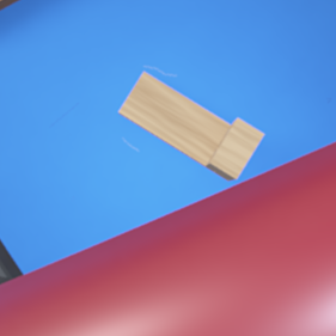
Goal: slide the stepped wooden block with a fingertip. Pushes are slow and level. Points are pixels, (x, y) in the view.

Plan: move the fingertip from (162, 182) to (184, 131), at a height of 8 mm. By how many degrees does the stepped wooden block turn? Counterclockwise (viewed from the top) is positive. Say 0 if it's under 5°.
-25
